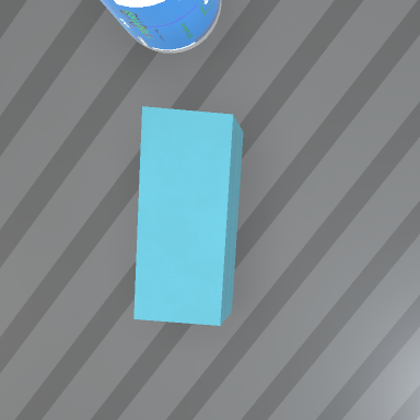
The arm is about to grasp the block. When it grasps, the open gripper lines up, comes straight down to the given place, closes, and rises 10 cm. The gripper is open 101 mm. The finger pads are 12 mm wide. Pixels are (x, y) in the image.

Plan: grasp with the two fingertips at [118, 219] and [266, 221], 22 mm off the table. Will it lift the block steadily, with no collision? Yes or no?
Yes
